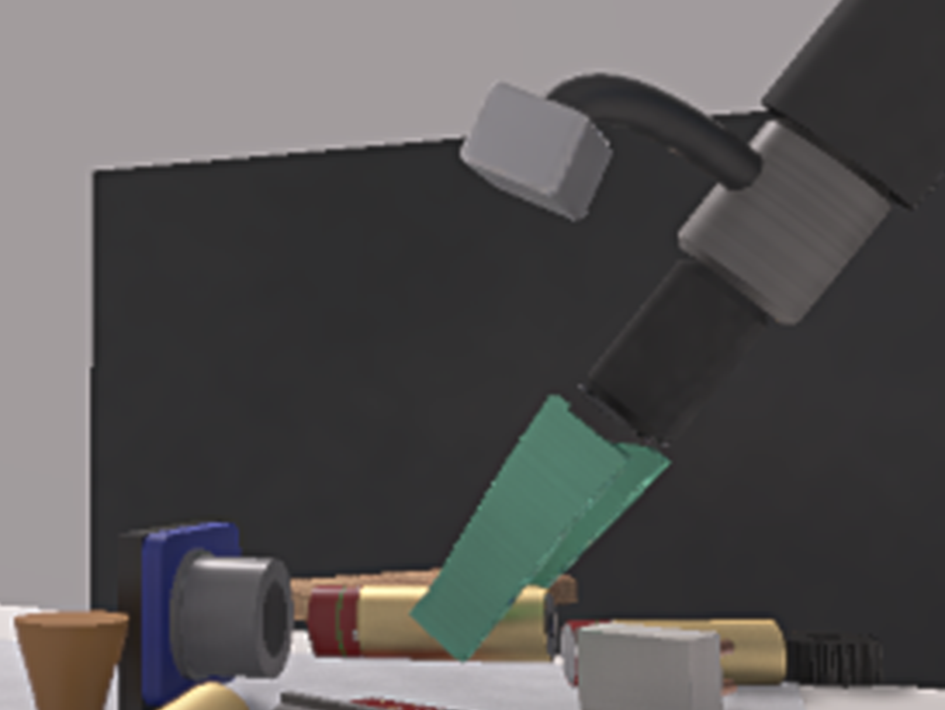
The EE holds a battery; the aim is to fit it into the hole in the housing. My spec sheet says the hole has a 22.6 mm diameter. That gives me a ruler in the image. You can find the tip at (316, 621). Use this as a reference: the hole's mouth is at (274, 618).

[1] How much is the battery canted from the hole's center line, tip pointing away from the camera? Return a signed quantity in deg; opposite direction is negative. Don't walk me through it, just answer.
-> -1

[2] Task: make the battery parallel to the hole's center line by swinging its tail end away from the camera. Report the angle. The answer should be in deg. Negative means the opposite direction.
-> -1

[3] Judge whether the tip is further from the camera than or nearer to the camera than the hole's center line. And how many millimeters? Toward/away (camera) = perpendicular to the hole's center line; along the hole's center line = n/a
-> Can't tell exactly from this view: probably between 9.0 mm nearer and 5.0 mm further. A closer look or another angle would help.
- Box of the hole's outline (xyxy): [262, 580, 287, 657]
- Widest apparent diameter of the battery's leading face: 72 px
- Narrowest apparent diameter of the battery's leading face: 20 px
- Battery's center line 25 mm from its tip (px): (397, 623)
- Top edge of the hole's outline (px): (276, 580)
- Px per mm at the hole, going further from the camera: 1.1
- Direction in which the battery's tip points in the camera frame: [-0.92, 0.09, 0.37]
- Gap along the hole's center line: 13.8 mm
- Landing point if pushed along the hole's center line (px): (273, 619)
